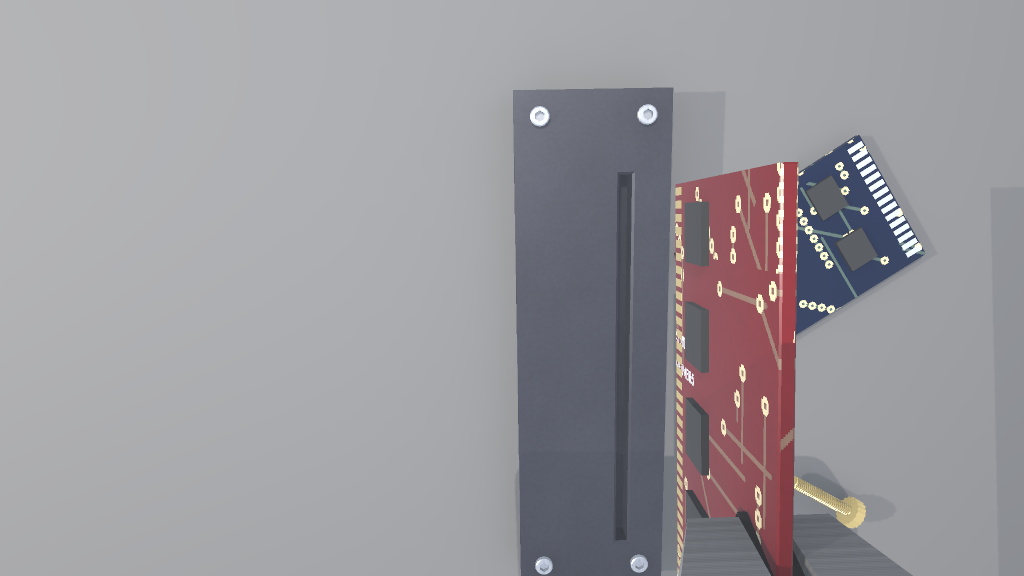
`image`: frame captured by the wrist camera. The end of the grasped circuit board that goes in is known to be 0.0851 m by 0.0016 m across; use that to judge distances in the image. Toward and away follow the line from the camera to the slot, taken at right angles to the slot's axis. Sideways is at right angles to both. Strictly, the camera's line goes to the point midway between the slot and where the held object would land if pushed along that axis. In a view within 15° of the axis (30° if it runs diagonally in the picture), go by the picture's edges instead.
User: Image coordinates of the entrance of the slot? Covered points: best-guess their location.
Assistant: (623, 367)
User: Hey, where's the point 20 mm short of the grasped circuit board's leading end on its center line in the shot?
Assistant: (718, 504)
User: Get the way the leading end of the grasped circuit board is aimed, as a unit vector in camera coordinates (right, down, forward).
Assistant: [0.02, -0.11, 0.99]
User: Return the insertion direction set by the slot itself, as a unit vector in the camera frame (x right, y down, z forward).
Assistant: [-0.01, -0.17, 0.98]
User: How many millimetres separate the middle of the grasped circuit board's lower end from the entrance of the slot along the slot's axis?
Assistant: 42.2 mm
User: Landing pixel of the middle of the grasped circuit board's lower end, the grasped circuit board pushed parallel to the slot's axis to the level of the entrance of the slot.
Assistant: (631, 370)
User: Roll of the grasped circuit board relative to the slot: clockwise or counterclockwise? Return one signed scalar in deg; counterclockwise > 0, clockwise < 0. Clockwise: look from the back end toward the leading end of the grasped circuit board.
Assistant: 1
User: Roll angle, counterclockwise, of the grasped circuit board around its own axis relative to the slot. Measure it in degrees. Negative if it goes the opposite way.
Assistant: 1
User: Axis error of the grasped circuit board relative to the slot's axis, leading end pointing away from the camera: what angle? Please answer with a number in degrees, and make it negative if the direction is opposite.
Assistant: 4
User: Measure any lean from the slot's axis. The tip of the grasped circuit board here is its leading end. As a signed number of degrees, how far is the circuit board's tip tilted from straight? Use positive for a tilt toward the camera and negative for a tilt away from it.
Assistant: -4°
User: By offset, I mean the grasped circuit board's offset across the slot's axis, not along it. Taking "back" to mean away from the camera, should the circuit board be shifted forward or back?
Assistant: forward
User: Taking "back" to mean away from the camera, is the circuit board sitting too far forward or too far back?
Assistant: too far back
